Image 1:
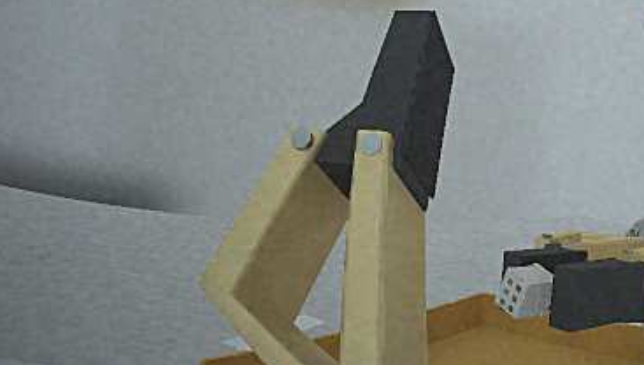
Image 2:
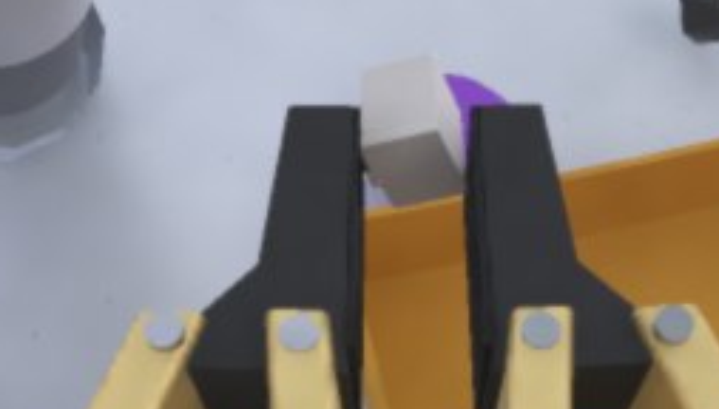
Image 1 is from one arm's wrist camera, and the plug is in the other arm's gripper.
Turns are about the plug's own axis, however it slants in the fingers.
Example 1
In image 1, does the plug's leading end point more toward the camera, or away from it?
toward
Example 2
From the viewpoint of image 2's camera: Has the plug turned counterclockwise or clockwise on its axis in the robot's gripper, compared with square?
counterclockwise
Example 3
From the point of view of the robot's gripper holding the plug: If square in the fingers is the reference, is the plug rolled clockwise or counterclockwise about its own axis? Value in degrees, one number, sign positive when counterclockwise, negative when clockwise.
19
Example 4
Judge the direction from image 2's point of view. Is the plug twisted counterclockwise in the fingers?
yes
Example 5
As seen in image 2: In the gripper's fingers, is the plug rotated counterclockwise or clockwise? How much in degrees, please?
counterclockwise, 19°
